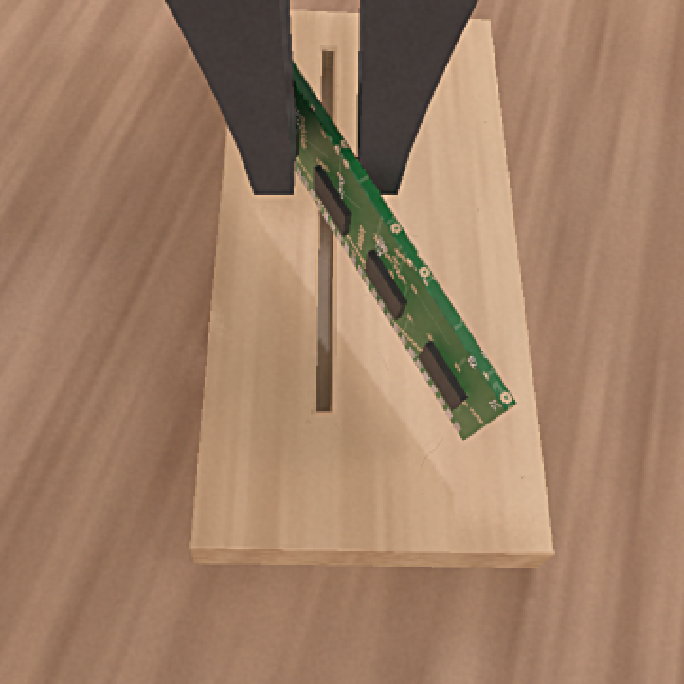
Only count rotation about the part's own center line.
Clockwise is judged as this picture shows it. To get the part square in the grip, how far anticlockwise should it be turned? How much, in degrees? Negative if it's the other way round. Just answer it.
-31

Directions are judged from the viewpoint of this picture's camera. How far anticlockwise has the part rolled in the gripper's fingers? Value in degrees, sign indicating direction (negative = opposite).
31
